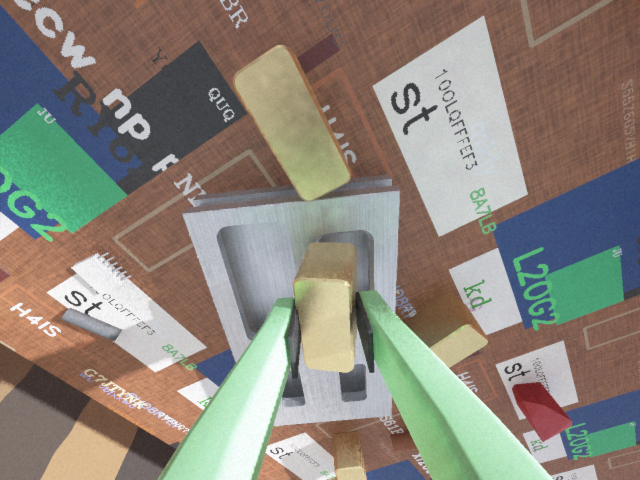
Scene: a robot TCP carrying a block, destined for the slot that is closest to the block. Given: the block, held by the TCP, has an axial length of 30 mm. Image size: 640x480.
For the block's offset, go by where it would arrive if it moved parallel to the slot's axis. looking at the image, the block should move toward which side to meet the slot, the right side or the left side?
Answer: the right side
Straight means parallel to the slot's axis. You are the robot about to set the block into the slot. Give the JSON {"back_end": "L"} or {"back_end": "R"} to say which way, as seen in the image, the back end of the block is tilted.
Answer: {"back_end": "L"}
